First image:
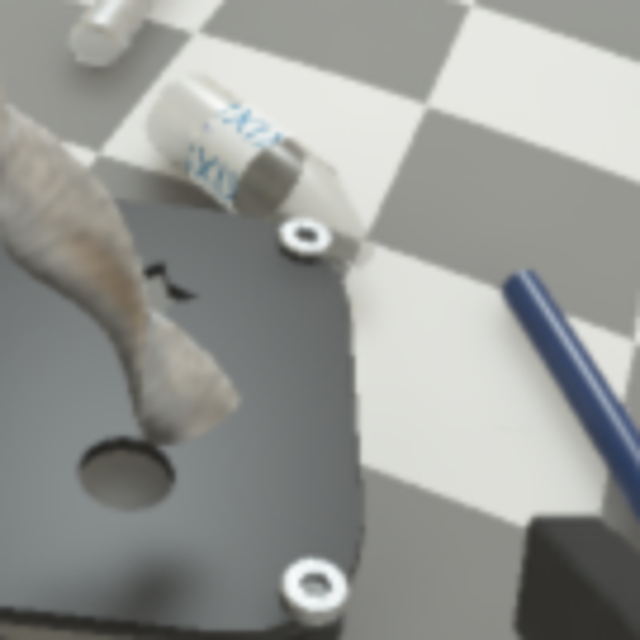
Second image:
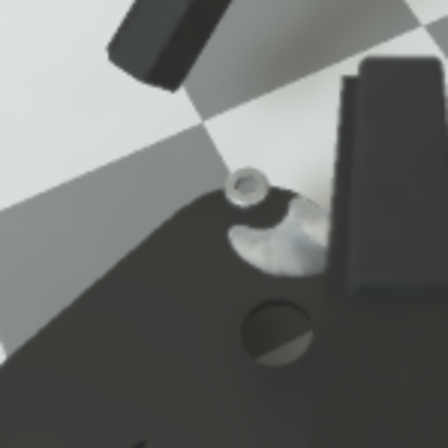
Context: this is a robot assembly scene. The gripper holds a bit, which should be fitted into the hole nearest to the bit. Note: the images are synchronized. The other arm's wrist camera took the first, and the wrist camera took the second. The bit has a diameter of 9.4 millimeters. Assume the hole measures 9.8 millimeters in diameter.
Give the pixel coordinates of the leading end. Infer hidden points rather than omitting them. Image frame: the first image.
(193, 420)

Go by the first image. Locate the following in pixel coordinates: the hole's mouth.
(126, 473)

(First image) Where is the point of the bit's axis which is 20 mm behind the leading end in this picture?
(89, 269)

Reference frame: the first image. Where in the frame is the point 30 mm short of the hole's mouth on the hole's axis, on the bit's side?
(156, 240)

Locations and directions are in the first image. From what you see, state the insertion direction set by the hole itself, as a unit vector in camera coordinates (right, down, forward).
[-0.04, 0.63, 0.77]

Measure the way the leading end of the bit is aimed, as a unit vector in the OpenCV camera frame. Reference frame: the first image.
[0.50, 0.58, 0.64]

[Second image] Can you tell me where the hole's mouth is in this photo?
(276, 331)

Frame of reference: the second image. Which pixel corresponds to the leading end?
(258, 250)

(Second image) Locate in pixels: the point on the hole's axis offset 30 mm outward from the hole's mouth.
(259, 221)

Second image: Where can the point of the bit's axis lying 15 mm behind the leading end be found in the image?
(297, 237)

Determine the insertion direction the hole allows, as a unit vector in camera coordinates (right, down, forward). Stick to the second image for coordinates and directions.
[0.00, 0.61, 0.79]

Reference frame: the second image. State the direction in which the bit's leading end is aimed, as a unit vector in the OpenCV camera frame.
[-0.40, 0.24, 0.88]

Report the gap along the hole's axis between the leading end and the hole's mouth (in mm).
12.0

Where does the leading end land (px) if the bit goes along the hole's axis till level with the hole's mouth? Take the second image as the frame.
(264, 291)

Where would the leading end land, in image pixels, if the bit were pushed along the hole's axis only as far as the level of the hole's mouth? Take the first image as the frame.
(178, 503)

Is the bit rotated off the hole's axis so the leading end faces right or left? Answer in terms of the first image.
right

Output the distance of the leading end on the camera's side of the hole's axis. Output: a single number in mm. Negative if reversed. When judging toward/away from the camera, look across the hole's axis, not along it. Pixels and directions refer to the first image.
2.8

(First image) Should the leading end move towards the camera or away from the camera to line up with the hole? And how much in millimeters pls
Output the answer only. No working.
2.8 mm away
